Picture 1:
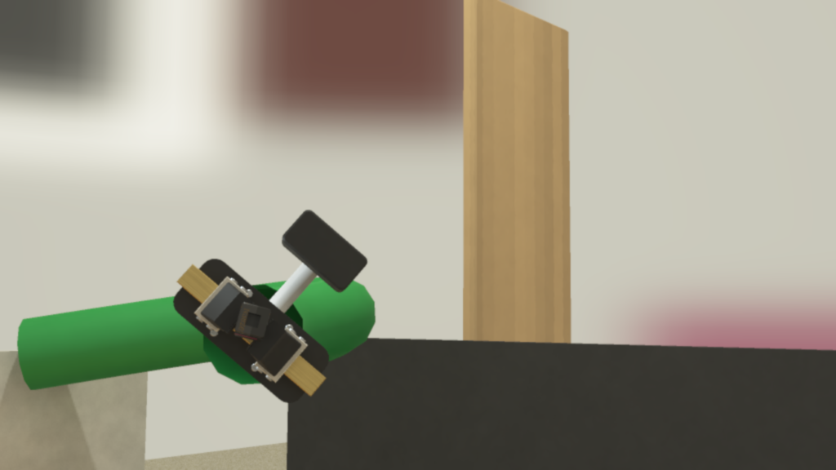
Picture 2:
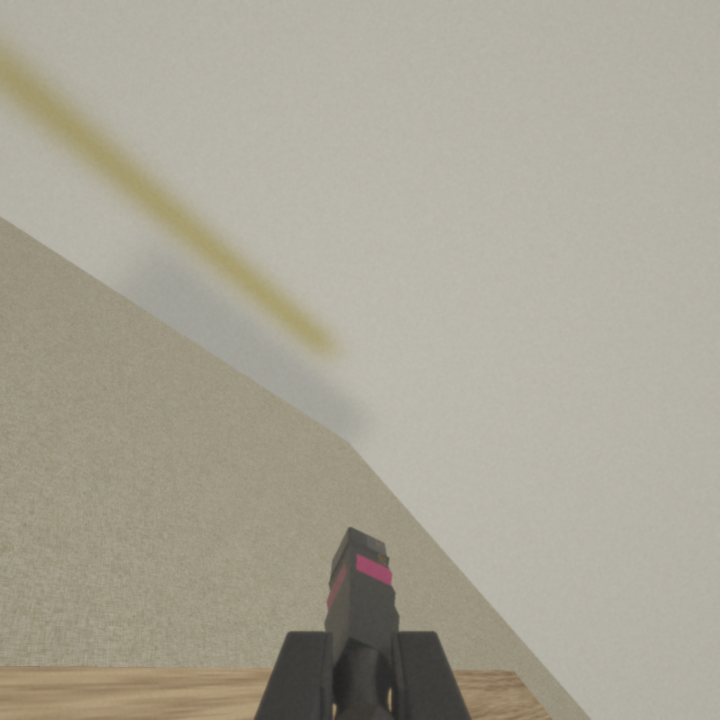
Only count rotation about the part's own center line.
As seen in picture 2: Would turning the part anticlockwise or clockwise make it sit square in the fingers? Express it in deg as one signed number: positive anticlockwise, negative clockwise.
26
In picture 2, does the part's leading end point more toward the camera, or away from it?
Away
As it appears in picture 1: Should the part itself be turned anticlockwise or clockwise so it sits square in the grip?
Clockwise
